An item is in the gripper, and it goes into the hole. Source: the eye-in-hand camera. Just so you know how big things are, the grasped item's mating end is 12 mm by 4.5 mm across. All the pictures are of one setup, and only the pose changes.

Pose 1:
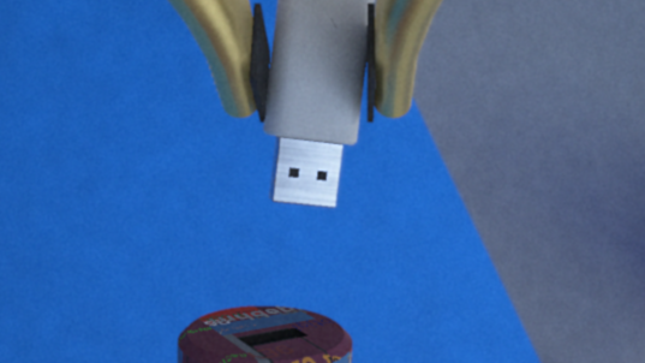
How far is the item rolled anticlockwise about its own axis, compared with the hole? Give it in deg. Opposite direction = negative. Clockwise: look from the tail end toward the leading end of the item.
-20

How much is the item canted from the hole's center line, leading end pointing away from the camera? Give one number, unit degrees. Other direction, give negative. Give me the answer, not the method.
-4

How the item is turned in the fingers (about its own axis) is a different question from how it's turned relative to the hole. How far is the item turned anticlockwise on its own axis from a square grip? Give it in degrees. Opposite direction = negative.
16

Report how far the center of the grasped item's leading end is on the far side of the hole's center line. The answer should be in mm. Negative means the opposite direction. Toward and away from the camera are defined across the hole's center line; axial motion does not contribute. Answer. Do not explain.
2.8

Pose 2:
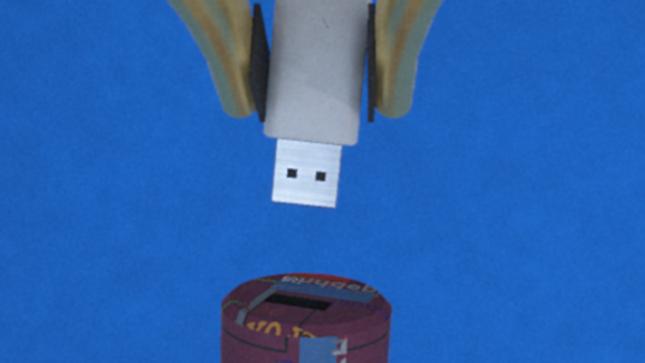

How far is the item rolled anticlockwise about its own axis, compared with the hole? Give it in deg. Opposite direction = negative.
16

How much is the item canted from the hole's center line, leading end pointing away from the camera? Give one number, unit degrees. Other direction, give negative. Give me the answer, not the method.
-4

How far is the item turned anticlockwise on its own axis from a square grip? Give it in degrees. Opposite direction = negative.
0

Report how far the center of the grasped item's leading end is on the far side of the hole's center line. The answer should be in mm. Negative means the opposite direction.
1.5

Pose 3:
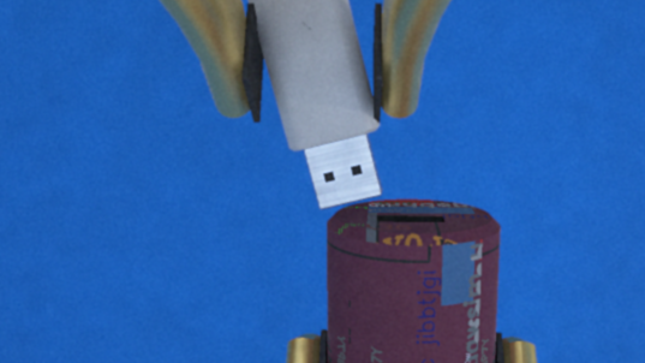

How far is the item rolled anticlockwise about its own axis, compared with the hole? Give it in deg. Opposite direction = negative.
-3

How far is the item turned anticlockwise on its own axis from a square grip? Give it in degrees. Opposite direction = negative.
-5

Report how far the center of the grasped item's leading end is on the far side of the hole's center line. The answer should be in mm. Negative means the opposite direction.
1.6

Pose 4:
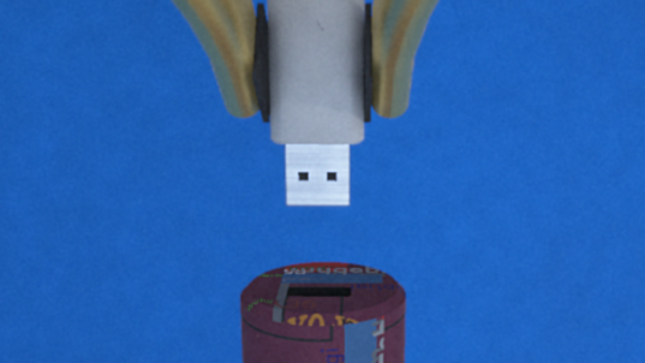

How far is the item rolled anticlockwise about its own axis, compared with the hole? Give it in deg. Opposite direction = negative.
0

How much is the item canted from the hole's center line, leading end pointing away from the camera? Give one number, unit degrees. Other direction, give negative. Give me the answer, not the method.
0

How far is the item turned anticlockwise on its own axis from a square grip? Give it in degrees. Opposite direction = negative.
0

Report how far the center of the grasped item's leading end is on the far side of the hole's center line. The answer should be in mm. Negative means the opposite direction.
0.0

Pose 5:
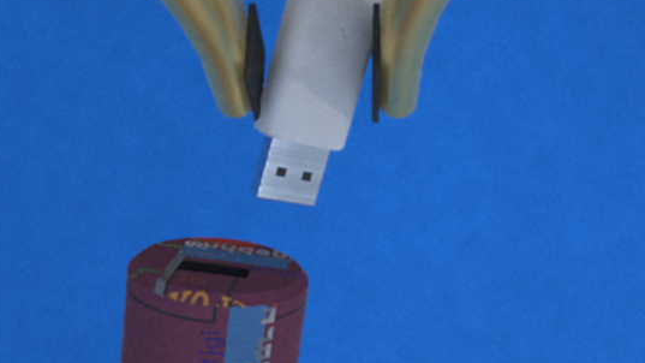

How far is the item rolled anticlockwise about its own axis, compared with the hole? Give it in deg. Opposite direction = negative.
27

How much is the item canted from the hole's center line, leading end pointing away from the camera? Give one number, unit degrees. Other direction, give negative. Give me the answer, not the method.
1

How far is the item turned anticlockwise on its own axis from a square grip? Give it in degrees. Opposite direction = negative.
26

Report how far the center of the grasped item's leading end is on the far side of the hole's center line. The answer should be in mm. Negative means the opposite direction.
8.6

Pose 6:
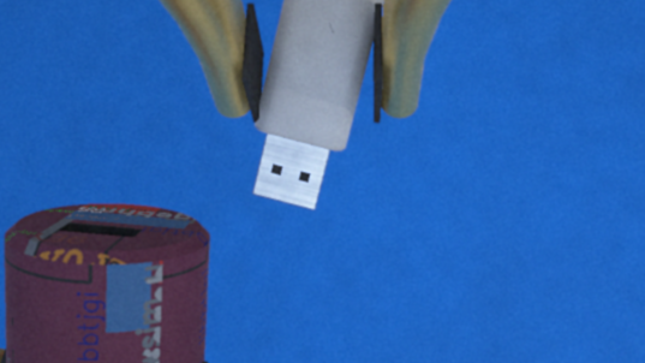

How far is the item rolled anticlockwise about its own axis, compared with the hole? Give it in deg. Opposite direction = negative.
0

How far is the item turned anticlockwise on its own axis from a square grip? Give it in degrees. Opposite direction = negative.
0

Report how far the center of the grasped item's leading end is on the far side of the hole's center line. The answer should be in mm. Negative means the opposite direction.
11.8

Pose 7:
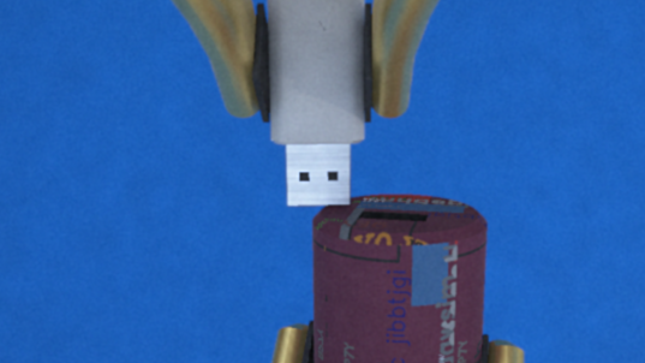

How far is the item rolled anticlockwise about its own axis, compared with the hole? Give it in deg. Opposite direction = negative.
16

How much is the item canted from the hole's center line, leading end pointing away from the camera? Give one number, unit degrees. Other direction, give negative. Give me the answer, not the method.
0

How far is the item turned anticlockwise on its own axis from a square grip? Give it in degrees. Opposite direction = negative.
5

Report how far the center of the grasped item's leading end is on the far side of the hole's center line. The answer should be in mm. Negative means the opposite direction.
3.6

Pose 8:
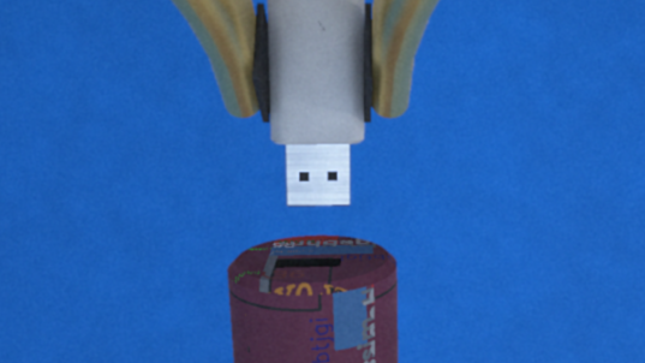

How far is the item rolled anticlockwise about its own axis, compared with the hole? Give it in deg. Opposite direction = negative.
4

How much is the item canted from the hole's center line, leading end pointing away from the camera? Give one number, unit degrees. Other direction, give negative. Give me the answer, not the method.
0

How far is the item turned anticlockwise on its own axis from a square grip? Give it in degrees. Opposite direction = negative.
4

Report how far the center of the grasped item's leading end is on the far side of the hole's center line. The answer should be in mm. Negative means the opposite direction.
1.6
